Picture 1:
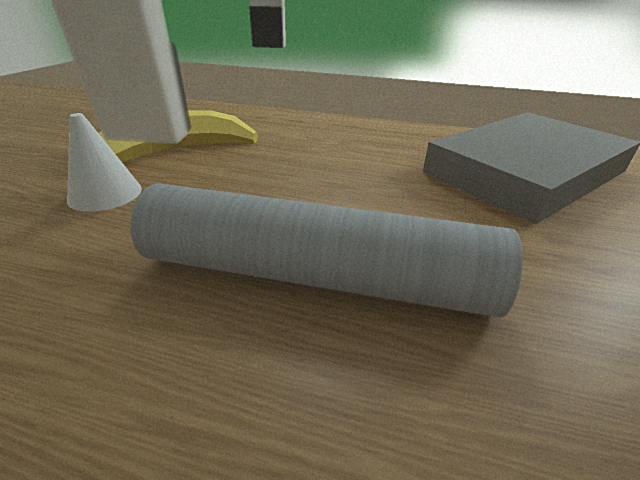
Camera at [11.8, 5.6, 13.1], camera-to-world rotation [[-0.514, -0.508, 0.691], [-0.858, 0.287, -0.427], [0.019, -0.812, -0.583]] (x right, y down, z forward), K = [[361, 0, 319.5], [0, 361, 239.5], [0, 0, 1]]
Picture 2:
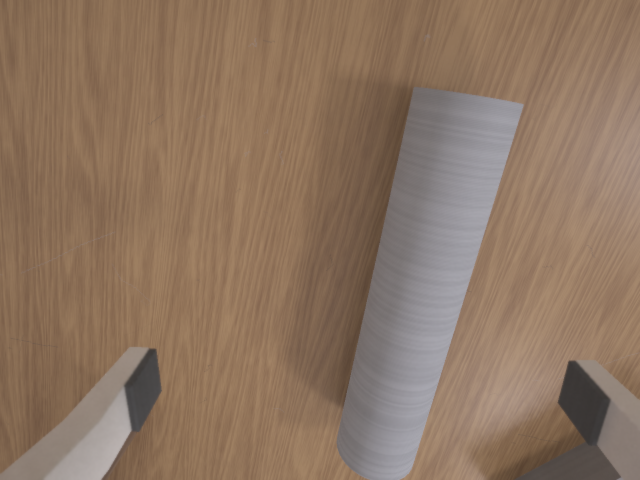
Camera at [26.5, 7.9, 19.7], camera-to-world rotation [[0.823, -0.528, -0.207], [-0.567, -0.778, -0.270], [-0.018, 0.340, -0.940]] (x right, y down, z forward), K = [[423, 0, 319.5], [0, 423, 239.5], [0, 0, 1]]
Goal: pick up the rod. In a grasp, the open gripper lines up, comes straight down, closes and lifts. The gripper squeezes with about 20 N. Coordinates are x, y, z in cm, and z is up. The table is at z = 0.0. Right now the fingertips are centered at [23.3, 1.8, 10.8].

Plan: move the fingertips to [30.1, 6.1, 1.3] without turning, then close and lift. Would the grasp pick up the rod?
No.

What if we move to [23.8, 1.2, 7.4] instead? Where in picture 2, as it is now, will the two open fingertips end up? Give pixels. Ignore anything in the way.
[219, 310] and [529, 318]

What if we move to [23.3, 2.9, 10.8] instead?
[128, 336] and [542, 348]
